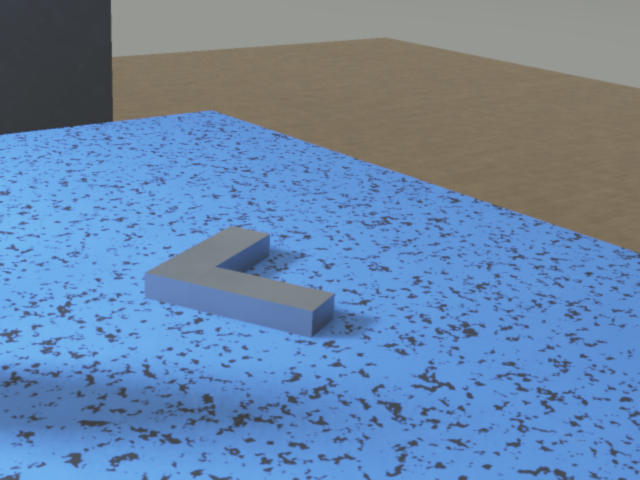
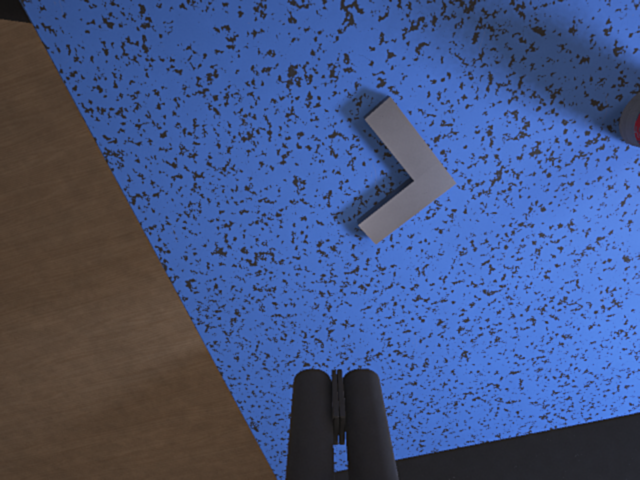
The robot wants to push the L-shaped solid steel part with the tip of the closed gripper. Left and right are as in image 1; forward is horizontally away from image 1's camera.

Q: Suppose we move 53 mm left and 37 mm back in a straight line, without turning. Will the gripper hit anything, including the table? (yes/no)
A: no
